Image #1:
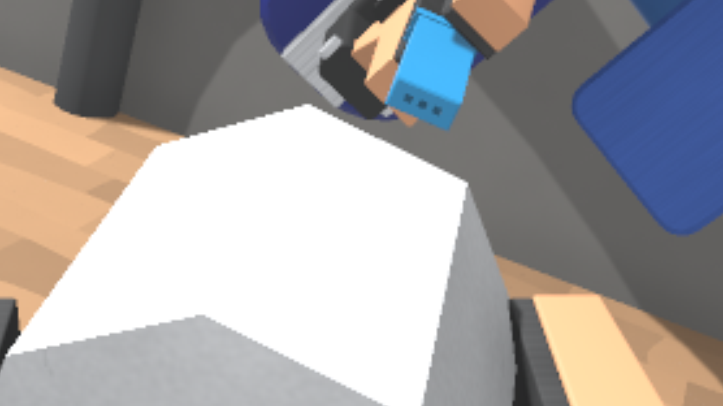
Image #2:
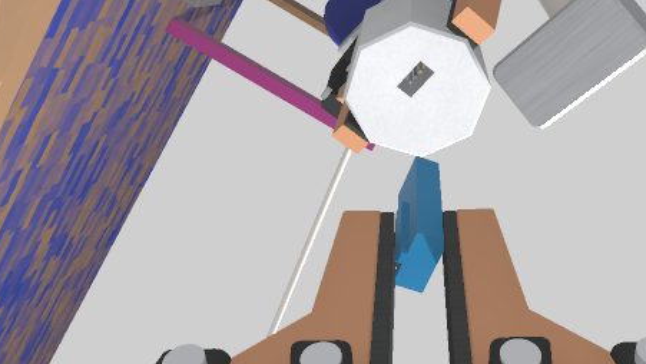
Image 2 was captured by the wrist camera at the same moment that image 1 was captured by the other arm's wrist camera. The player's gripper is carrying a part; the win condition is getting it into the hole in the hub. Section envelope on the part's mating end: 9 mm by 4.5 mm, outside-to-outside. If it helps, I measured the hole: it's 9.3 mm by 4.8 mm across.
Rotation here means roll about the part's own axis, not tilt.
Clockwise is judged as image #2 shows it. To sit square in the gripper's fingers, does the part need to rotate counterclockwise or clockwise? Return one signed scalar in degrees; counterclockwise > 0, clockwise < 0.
+22
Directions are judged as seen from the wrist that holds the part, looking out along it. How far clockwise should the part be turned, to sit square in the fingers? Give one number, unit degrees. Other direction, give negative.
-22
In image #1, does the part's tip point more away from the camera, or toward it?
Toward
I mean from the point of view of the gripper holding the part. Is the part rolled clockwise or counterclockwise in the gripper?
Clockwise
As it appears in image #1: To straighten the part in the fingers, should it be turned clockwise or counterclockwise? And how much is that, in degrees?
22° clockwise
